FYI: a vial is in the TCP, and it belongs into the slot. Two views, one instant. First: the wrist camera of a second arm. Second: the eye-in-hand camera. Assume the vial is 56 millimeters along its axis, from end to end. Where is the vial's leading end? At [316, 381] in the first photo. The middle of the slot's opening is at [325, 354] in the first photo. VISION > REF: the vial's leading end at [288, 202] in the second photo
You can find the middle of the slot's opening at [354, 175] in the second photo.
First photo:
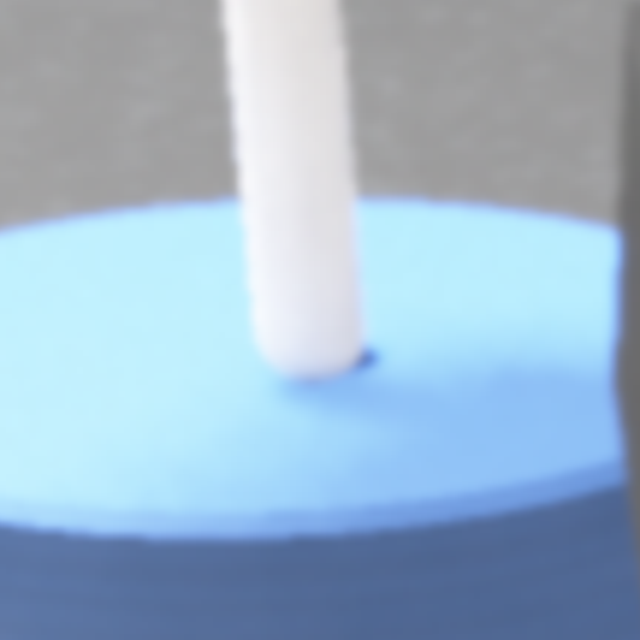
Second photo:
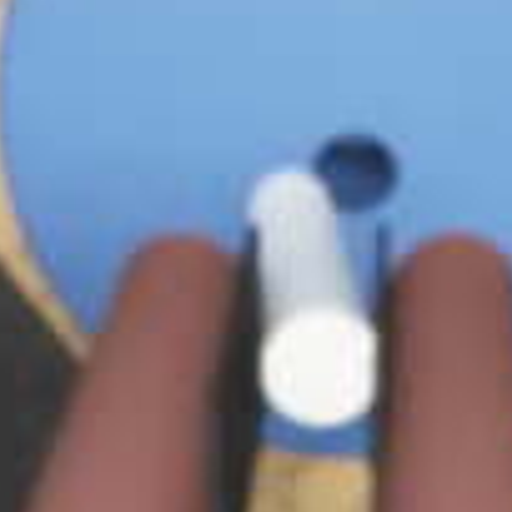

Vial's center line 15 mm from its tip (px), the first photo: [299, 188]
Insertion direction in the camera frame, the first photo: [0.03, 0.97, 0.22]
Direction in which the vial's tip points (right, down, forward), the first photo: [0.09, 0.99, 0.11]
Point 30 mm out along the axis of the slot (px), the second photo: [358, 277]
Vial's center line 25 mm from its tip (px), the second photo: [300, 261]
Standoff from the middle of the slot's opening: 0.3 mm
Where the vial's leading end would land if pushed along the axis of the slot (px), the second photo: [288, 202]
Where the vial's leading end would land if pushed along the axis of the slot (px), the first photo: [316, 385]
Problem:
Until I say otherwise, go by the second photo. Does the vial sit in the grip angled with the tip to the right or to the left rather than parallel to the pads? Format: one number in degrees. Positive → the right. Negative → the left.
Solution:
-7
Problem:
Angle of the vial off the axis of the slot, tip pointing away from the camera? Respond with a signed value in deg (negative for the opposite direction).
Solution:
6
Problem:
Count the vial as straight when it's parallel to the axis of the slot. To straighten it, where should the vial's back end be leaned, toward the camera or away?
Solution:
It should be leaned away from the camera.
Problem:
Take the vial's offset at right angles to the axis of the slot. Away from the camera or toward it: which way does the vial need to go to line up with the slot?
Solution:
toward
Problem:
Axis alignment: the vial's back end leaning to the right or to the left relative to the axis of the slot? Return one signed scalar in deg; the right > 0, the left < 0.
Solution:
4
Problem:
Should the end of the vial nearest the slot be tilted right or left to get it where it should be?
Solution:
right
